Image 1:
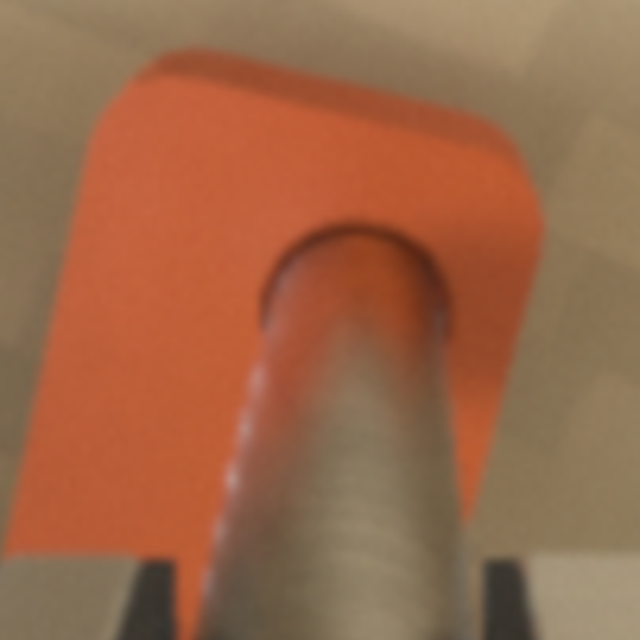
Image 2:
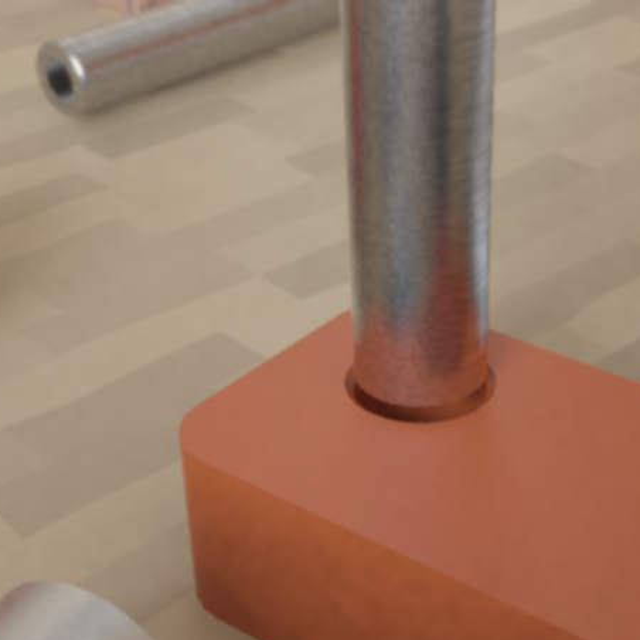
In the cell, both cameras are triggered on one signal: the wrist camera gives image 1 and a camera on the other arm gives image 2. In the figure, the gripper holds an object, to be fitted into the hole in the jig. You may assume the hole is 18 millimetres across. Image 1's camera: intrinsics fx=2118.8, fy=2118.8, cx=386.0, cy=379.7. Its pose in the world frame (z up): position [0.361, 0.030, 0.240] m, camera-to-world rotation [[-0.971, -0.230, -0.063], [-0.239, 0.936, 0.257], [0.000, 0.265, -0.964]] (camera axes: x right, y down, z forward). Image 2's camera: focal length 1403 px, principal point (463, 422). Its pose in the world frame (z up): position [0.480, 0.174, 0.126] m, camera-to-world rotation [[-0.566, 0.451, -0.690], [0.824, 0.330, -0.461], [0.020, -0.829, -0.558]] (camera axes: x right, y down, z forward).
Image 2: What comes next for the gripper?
It's lined up and straight, so push it straight in.
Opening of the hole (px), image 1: (356, 315)
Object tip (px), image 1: (355, 319)
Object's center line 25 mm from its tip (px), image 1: (351, 381)
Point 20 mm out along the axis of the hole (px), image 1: (353, 364)
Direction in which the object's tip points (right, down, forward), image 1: [0.00, -0.26, 0.97]
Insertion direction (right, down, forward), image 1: [0.00, -0.27, 0.96]
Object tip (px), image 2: (420, 369)
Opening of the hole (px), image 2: (420, 380)
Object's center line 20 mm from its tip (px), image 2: (419, 233)
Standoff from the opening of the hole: 1.8 mm
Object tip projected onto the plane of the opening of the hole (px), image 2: (420, 381)
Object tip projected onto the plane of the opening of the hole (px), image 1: (356, 315)
